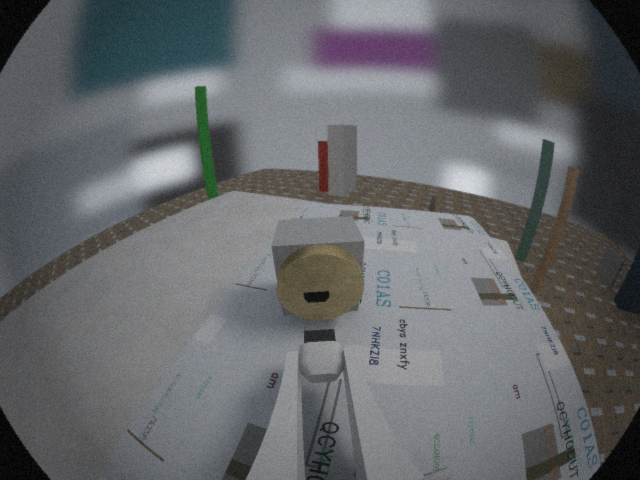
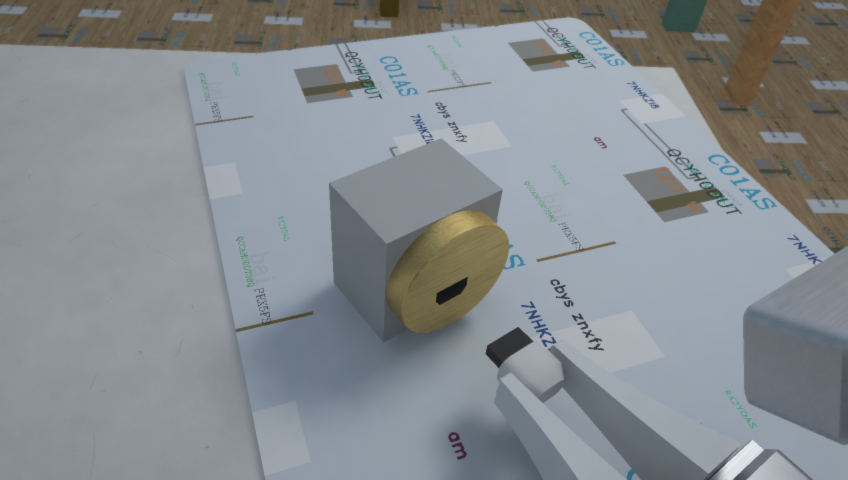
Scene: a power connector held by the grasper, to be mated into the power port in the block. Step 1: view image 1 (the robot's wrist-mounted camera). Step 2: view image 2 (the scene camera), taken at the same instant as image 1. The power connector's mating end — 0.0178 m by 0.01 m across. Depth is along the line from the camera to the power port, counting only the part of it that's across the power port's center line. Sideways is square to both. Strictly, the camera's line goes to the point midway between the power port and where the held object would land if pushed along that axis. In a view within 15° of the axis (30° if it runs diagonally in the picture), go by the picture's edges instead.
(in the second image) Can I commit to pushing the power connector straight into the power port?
Yes. It's lined up and straight, so guide it straight in.
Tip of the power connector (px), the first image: (319, 334)
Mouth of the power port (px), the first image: (316, 297)
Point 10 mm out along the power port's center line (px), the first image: (317, 306)
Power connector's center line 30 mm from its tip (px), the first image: (322, 378)
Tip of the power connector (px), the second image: (501, 342)
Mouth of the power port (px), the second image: (451, 292)
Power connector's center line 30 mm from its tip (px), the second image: (549, 393)
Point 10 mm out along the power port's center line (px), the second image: (465, 306)
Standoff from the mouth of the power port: 34.3 mm
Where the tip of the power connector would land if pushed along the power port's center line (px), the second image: (451, 291)
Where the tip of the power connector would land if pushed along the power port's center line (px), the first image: (316, 297)
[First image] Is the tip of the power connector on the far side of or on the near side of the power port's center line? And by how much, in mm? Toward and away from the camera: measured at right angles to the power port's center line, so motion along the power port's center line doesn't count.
Near side, 0.2 mm
